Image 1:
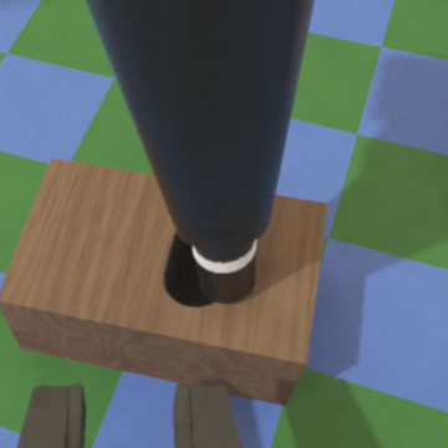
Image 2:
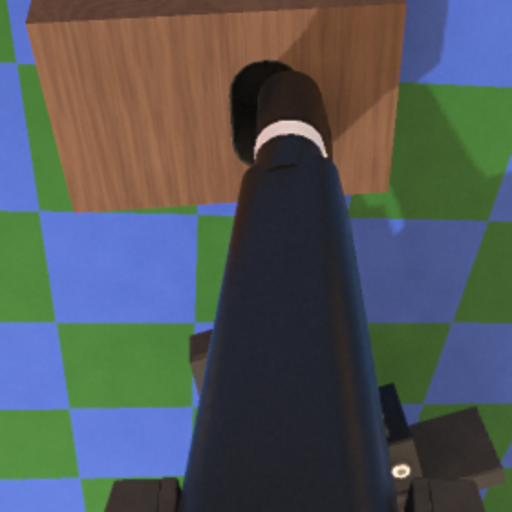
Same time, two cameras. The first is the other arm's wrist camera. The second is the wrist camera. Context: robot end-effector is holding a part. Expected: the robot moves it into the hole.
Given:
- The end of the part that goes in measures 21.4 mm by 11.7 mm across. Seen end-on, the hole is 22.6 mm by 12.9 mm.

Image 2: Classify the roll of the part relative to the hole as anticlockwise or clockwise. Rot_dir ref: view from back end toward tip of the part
anticlockwise
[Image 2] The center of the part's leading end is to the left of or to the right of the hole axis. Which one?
right
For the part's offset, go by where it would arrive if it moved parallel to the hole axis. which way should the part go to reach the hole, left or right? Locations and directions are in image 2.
left
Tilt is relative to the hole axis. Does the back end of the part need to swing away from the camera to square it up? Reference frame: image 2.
No
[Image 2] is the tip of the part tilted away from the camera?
no
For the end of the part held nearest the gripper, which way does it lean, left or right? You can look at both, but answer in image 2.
left
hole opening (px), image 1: (199, 259)
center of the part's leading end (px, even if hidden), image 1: (225, 260)
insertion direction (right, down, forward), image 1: [0.06, 0.47, 0.88]
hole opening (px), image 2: (266, 117)
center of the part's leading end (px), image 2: (296, 117)
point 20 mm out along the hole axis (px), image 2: (276, 180)
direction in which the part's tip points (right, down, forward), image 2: [0.00, -0.80, 0.60]
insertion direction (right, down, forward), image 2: [-0.10, -0.75, 0.66]
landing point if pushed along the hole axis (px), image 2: (295, 114)
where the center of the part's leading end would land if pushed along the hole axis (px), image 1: (225, 262)
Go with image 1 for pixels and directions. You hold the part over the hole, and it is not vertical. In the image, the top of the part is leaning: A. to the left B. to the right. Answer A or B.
A
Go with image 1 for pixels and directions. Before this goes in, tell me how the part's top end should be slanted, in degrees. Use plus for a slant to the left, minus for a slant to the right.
-6°
